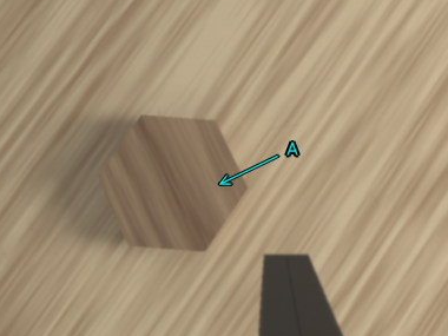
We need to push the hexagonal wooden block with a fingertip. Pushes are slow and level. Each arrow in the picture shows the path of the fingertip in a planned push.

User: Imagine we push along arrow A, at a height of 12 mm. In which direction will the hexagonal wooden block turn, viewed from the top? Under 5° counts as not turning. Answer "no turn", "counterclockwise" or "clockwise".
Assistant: clockwise
